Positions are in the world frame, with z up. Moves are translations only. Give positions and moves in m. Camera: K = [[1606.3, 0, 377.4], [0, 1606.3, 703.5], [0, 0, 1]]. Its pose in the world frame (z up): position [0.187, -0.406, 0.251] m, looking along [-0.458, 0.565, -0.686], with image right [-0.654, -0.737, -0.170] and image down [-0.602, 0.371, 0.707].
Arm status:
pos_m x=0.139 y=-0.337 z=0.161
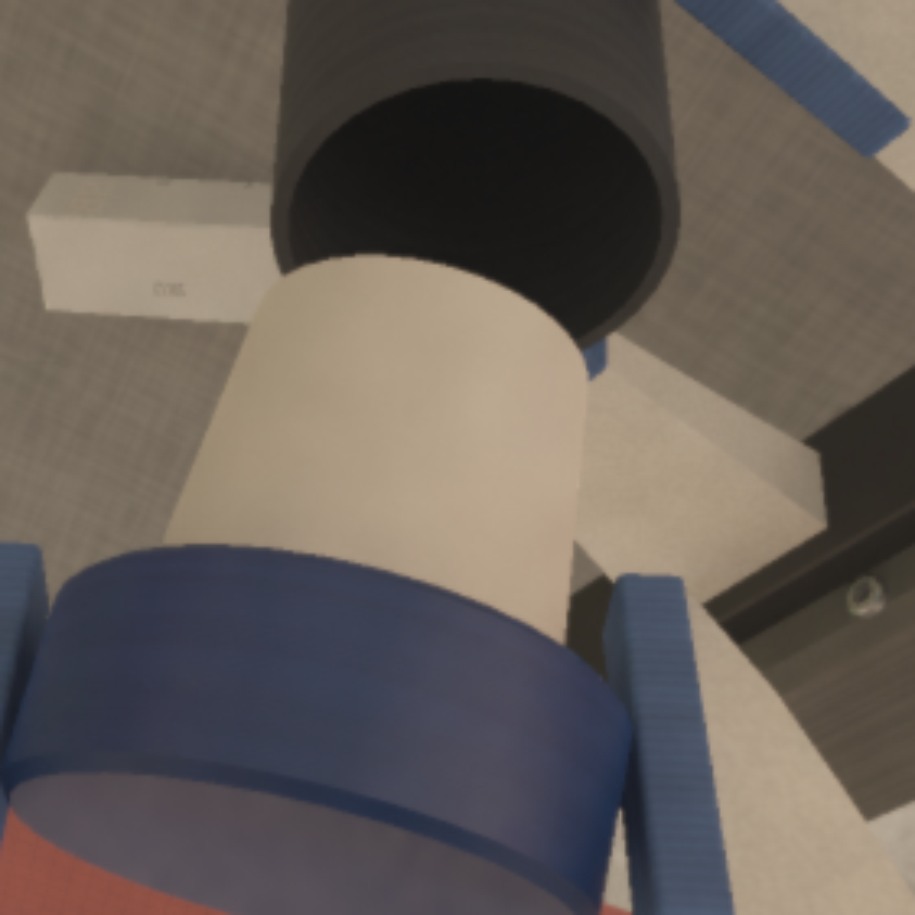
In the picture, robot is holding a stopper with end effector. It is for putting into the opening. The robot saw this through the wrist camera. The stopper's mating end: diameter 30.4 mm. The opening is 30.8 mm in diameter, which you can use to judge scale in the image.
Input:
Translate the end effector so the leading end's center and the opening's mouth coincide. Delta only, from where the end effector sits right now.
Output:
x=0.001 y=-0.004 z=-0.014

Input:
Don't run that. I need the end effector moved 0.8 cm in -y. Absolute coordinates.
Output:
x=0.139 y=-0.345 z=0.161
